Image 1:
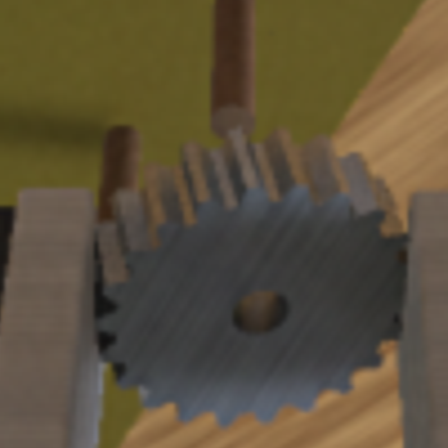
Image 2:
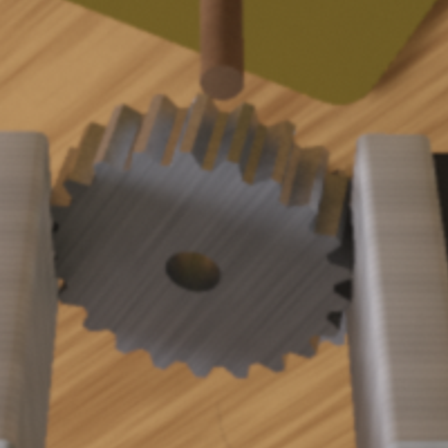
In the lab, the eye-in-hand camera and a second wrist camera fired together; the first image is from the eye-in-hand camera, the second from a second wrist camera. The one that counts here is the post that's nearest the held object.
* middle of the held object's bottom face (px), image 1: (243, 253)
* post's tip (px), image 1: (232, 123)
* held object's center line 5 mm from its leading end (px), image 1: (252, 286)
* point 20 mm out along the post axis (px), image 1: (230, 246)
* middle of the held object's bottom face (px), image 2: (210, 212)
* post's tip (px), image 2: (222, 83)
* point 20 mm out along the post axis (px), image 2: (223, 201)
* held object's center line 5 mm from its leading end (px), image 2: (200, 245)
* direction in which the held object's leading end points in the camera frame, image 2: [0.19, -0.67, 0.72]
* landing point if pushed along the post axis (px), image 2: (210, 85)
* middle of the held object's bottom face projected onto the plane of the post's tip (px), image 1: (244, 122)
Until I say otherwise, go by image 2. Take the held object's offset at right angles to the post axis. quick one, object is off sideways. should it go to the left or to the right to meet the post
to the right
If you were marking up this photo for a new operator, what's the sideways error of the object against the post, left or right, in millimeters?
Left, 1.3 mm
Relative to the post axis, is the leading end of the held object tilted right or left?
right
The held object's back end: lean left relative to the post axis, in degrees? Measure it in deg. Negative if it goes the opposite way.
12
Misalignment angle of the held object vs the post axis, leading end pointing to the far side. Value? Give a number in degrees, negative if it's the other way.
-1
